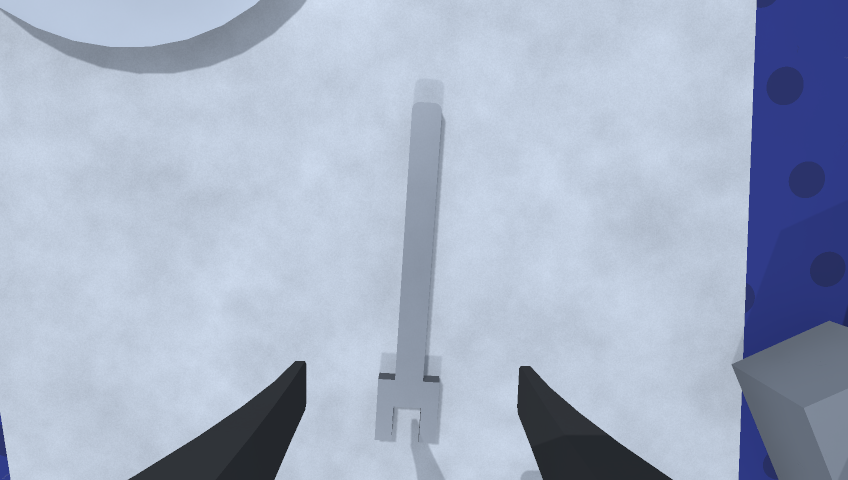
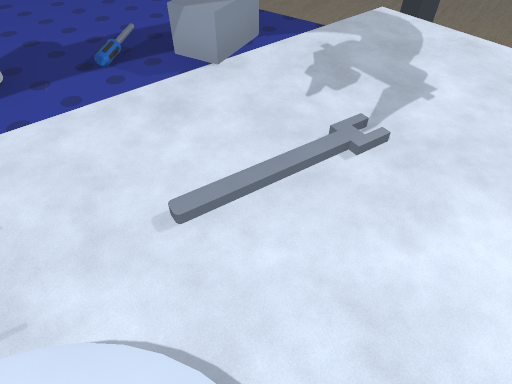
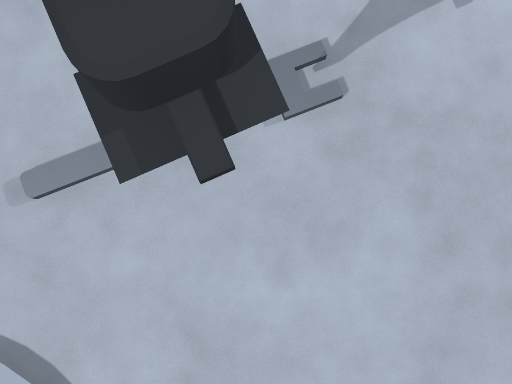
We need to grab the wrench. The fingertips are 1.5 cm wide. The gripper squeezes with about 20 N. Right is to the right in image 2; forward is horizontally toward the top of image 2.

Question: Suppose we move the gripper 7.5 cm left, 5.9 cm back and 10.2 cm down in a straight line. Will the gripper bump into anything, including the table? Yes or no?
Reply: No
